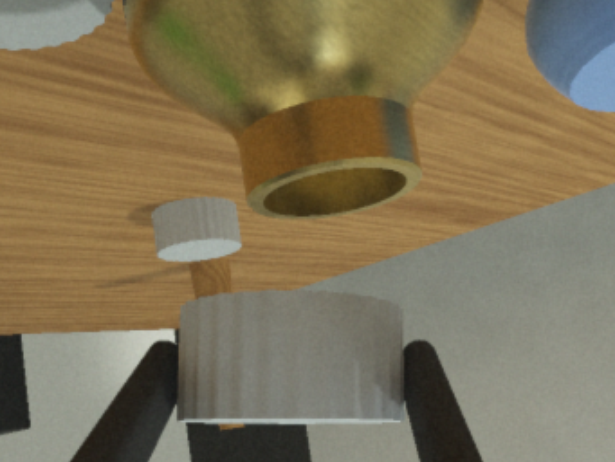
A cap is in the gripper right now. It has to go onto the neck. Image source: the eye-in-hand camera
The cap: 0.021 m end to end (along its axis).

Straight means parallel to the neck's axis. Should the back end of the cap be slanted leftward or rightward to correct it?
It should be slanted rightward.
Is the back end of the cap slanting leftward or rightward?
It slants leftward.
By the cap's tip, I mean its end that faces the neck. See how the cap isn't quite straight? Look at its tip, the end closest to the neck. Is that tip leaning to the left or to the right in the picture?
Right
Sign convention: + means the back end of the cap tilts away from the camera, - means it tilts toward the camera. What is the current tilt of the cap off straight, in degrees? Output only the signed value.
-2
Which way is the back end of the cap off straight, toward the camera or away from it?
Toward the camera, by 2°.
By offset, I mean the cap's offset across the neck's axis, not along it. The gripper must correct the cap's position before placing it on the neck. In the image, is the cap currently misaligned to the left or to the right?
To the left
